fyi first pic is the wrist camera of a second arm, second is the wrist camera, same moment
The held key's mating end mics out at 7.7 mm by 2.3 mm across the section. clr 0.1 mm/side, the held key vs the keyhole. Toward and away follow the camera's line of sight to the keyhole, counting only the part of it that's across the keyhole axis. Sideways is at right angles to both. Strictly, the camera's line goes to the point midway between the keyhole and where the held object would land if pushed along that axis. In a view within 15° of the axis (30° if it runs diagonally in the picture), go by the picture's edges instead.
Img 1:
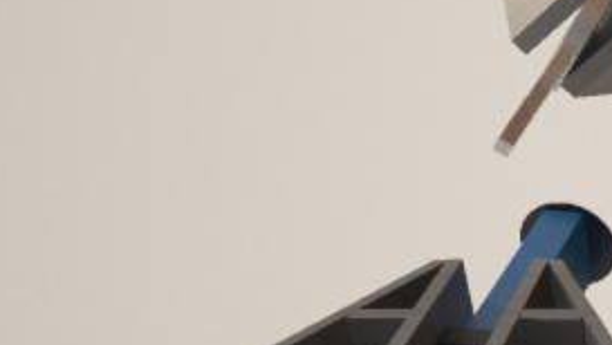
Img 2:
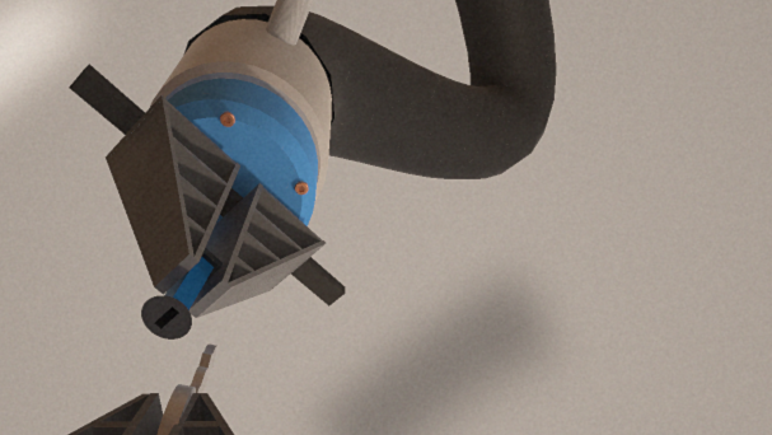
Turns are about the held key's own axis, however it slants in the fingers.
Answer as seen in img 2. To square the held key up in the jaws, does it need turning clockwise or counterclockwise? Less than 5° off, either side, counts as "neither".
counterclockwise
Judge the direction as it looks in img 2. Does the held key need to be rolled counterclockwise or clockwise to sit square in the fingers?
counterclockwise
